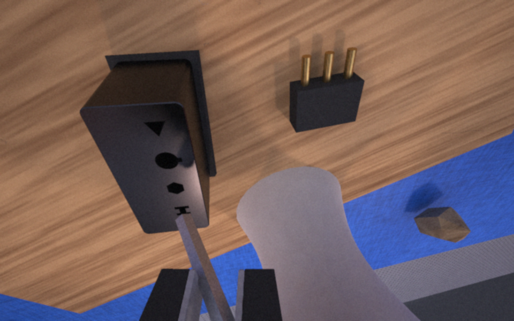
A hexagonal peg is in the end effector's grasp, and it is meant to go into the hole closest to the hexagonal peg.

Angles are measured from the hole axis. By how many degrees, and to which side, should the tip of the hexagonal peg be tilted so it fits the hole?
20° to the right

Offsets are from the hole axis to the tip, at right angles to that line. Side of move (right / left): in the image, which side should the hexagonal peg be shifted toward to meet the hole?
Left
